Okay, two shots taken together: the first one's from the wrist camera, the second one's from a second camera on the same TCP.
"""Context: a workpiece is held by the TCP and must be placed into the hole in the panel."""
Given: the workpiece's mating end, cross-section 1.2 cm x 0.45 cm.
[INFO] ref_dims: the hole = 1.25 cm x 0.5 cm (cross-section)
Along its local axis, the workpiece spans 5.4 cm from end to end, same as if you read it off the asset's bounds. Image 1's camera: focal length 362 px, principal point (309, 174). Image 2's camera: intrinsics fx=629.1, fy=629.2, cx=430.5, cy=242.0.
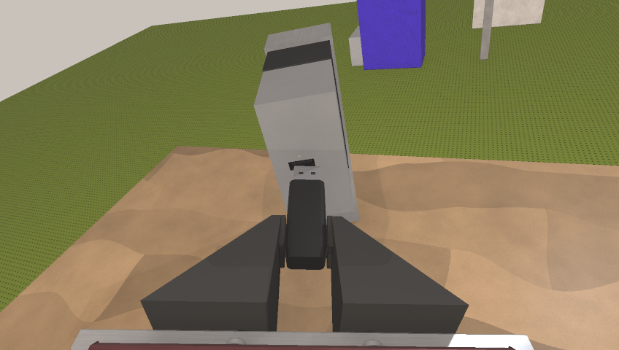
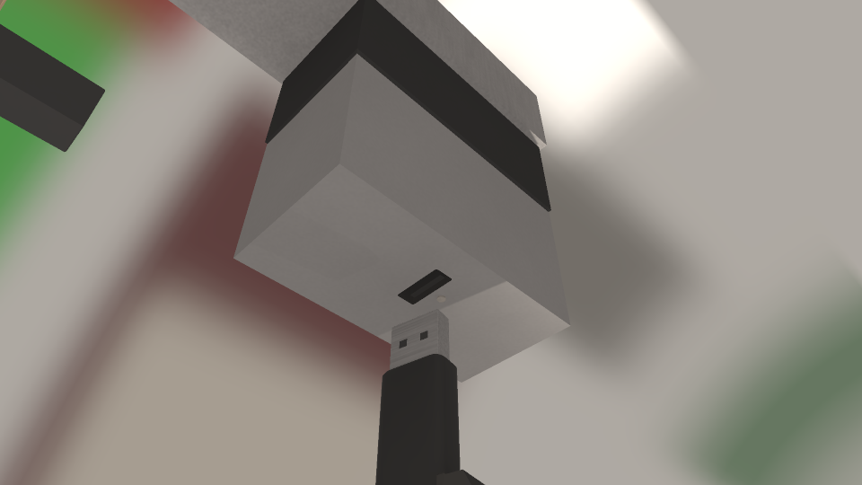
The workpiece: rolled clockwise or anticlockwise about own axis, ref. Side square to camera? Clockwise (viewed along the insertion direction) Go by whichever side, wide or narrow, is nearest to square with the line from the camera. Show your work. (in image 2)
Across its leading end, its midline runs from (397, 331) to (443, 313)
Square to the camera, that would run from (392, 322) to (447, 323)
So it's rolled about 35° anticlockwise
So: anticlockwise
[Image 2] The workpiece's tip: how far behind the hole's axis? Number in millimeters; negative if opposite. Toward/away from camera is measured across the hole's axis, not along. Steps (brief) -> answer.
Image 2: leading end at (420, 322), hole at (424, 287)
Image 1: leading end at (307, 169), hole at (301, 164)
Let g be the gap along the axis, d the offset away from image 2's camera, and s the offset to the right in image 2
s ≈ -0.8 mm
In image 2 it looks 7.6 mm out along the axis: 0.77 g + 0.64 d = 7.6
In image 1 it looks 2.3 mm out along the axis: 0.58 g - 0.68 d - 0.45 s = 2.3
Solving: g = 7.2 mm, d = 3.3 mm
So: 3.3
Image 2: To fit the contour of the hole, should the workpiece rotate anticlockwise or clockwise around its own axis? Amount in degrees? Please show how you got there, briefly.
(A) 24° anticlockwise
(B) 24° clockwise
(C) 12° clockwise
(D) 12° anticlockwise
Across its leading end, its midline runs from (397, 331) to (443, 313)
Matched to the hole, that would run from (401, 334) to (439, 310)
So it's rolled about 12° clockwise
So: D
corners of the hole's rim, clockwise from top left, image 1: (288, 162), (313, 158), (315, 166), (290, 170)
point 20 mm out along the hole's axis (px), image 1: (300, 191)
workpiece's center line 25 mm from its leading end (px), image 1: (306, 206)
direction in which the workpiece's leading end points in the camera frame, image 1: [0.00, -0.60, 0.80]
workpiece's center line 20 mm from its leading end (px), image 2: (418, 406)
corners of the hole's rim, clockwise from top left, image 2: (396, 295), (436, 268), (452, 279), (413, 305)
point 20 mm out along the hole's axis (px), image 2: (423, 365)
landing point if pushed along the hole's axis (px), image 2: (420, 296)
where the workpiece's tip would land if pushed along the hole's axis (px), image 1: (307, 160)
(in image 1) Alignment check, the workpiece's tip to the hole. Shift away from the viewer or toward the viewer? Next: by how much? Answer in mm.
2.3 mm away
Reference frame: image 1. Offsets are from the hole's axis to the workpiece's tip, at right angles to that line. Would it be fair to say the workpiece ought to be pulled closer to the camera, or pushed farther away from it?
pushed
